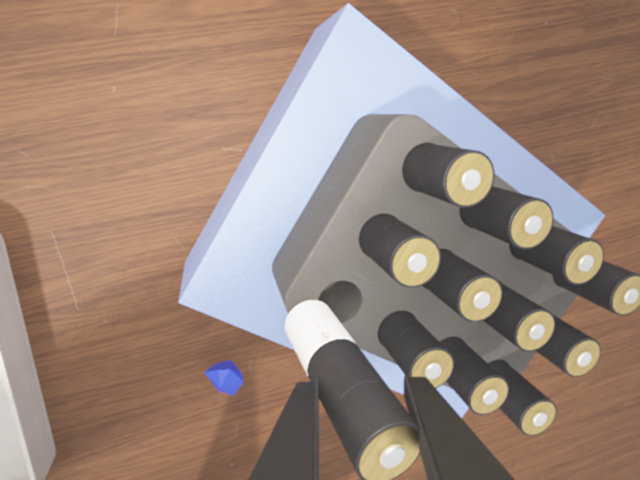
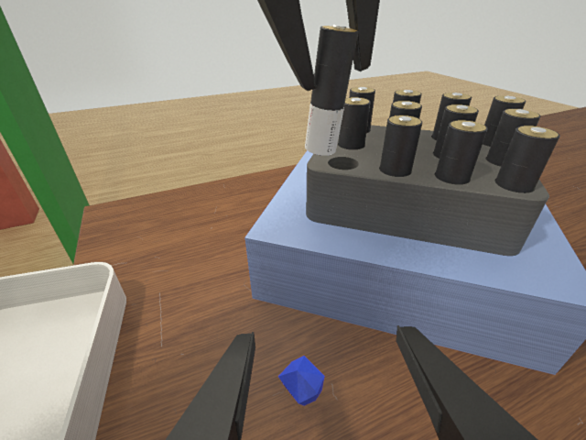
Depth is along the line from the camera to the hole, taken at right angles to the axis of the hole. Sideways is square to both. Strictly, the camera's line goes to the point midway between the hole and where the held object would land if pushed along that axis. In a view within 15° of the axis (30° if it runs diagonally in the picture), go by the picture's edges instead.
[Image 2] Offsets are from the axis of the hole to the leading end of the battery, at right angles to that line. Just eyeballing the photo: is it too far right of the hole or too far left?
It's too far left.
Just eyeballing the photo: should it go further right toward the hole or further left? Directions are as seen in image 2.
It should go further right.
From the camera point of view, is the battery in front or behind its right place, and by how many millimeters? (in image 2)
In front, 7.3 mm
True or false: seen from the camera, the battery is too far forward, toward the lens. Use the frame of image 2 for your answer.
True
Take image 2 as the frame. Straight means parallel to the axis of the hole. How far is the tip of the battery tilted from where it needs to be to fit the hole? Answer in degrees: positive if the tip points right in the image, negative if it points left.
-6°
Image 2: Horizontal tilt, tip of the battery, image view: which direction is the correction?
Right
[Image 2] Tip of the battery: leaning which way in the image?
Left
